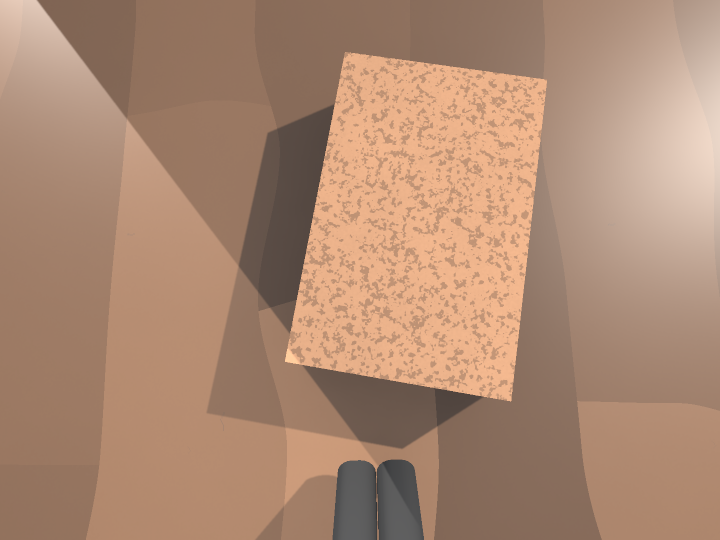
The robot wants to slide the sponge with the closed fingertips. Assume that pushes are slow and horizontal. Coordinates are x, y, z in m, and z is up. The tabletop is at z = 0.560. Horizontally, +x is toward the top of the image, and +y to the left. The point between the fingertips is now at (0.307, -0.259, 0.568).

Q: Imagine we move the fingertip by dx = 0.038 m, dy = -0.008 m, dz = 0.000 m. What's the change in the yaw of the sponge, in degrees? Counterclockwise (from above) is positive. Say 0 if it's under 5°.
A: 0
